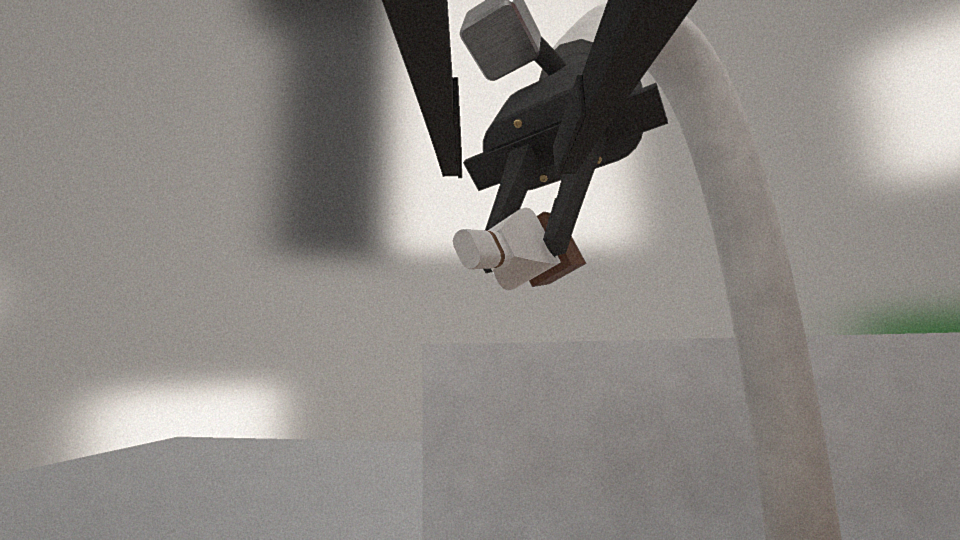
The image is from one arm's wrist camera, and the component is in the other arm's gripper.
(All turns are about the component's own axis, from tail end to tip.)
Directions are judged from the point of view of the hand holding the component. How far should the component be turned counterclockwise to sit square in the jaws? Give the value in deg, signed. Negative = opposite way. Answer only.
15
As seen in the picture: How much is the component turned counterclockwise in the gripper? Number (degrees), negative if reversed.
15
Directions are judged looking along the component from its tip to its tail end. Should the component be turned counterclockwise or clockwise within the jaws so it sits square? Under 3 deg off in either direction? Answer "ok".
Clockwise
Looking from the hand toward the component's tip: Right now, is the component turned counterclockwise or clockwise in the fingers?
Clockwise
